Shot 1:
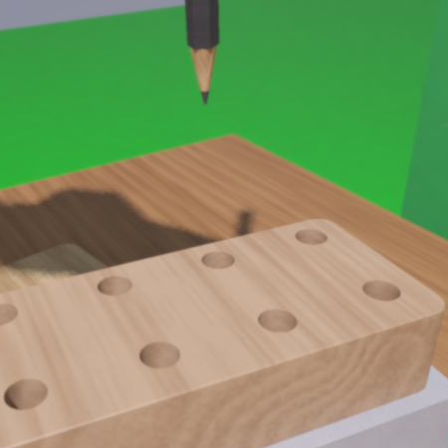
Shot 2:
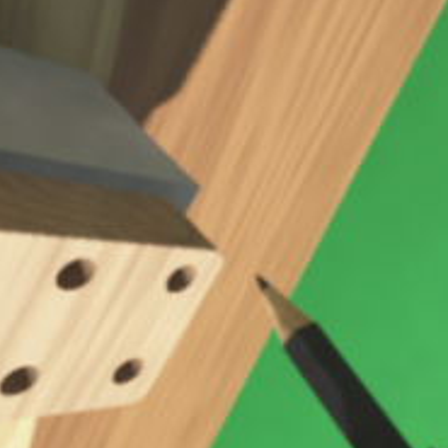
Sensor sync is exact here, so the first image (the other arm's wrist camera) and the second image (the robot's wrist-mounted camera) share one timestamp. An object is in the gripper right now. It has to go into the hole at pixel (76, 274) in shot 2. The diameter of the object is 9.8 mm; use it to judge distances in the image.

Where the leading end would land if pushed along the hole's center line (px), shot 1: (204, 213)
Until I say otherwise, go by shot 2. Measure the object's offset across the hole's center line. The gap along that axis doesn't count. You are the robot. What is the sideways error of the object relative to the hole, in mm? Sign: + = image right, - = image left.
+30.2 mm
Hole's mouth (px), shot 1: (218, 260)
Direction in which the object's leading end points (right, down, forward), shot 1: [0.09, 0.81, 0.58]
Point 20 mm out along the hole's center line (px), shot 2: (115, 327)
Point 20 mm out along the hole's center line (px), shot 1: (219, 201)
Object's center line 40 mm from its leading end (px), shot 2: (361, 419)
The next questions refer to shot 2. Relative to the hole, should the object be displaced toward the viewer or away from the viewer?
Away from the viewer
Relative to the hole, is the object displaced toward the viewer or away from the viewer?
Toward the viewer
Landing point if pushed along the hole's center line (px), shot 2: (164, 178)
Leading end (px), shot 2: (257, 276)
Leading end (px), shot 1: (205, 103)
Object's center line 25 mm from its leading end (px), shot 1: (202, 24)
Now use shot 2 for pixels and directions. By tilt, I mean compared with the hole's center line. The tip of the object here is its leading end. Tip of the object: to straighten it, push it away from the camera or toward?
Toward
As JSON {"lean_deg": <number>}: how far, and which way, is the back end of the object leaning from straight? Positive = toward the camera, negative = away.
{"lean_deg": 2}
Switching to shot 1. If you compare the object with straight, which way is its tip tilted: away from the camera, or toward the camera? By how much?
Away from the camera, 6 degrees
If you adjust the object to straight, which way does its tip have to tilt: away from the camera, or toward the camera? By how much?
Toward the camera, 6 degrees
